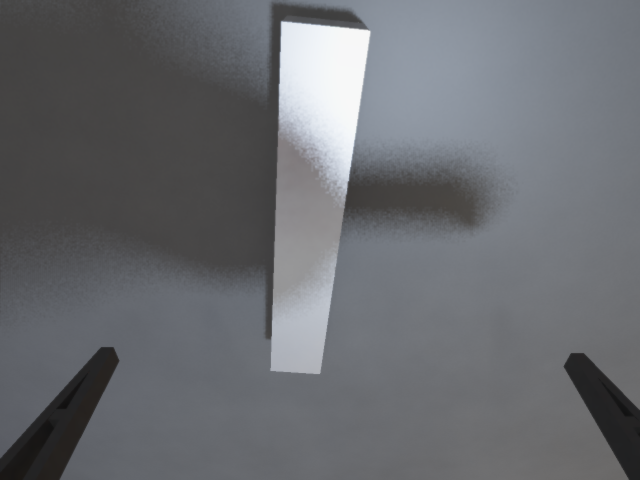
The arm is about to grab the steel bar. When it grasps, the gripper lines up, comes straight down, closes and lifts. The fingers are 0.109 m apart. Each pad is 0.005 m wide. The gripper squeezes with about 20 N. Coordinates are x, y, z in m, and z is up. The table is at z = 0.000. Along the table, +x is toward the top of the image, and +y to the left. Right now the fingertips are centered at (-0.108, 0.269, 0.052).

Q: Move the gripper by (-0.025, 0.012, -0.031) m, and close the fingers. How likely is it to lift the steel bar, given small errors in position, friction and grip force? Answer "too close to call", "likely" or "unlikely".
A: unlikely

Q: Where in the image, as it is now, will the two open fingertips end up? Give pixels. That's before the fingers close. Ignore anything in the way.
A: (141, 329) and (458, 333)
